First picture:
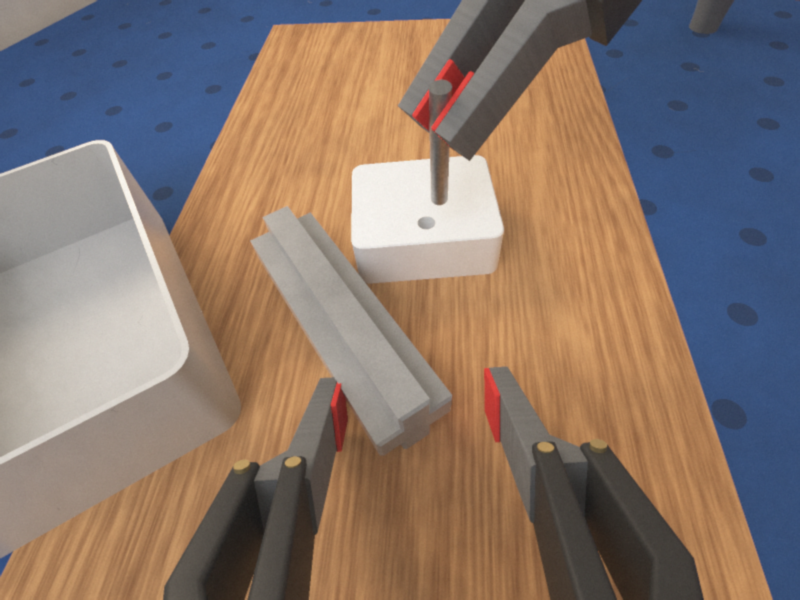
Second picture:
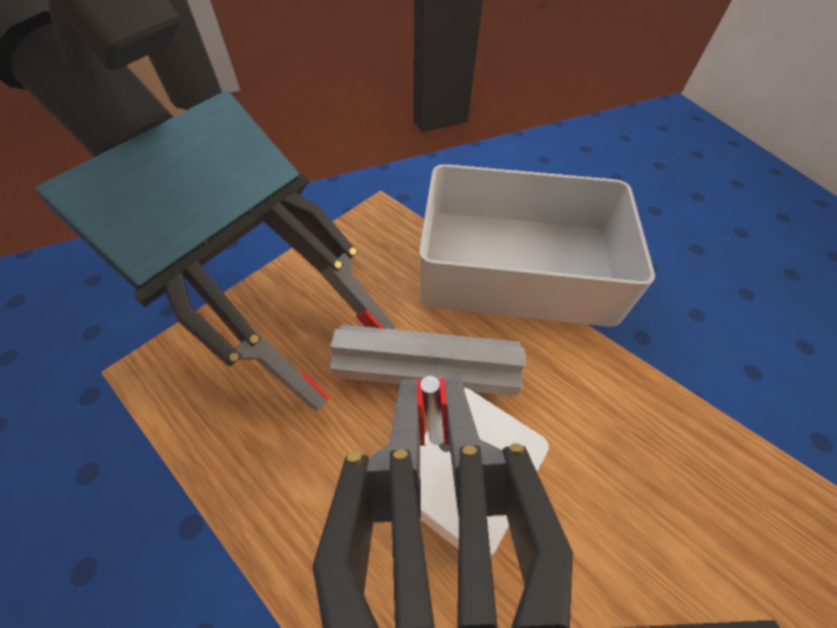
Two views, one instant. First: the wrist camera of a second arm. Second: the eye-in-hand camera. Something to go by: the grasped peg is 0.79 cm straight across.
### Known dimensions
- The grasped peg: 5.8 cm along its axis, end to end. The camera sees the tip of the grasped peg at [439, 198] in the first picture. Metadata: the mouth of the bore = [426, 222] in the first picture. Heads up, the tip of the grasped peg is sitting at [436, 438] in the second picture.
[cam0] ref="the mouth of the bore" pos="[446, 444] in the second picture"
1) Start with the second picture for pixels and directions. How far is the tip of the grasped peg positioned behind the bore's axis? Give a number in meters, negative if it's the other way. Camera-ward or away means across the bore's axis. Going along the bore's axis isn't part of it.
-0.0039
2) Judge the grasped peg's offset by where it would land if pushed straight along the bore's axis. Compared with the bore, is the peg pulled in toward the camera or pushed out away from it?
Pulled in
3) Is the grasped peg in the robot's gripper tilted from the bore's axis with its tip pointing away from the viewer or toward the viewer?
toward
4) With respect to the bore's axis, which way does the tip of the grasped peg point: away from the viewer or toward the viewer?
toward
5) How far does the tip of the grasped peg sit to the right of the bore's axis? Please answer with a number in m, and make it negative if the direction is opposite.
-0.0061
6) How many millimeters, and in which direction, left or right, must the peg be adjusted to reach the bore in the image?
6.1 mm, right
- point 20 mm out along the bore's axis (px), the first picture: [425, 192]
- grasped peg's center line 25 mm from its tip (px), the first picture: [439, 158]
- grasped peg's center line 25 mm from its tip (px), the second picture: [433, 417]
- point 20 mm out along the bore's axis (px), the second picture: [448, 433]
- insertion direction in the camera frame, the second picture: [-0.02, 0.57, 0.82]
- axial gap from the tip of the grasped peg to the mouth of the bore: 0.0190 m
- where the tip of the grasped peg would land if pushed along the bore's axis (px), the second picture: [434, 448]
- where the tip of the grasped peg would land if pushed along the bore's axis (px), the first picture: [439, 227]
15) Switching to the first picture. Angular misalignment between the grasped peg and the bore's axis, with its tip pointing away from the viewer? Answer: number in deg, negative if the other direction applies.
8
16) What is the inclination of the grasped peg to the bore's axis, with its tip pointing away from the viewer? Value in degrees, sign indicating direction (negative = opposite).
8
